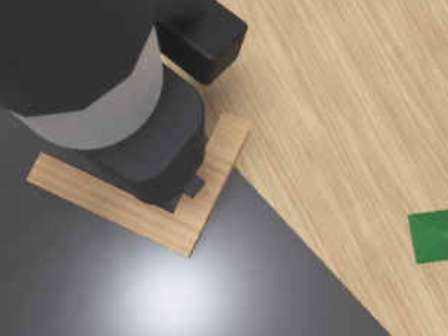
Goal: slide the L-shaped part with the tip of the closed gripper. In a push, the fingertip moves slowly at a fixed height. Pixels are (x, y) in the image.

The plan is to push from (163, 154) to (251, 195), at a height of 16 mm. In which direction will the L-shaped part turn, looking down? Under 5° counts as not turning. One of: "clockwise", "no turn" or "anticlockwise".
clockwise
